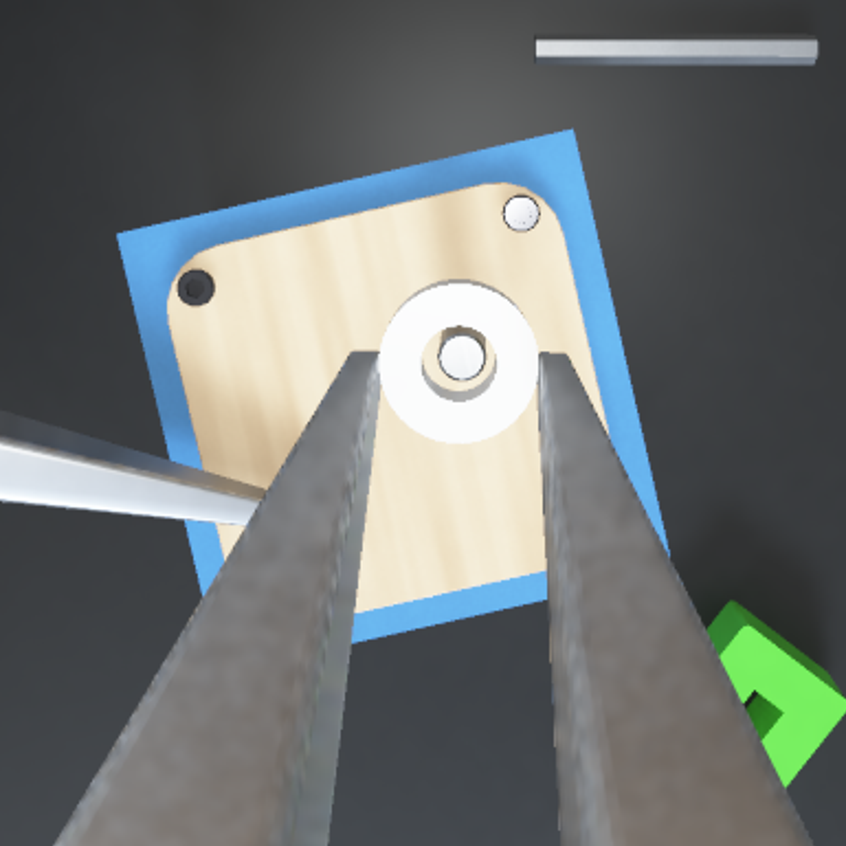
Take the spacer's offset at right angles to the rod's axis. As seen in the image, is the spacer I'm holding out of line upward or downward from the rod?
upward
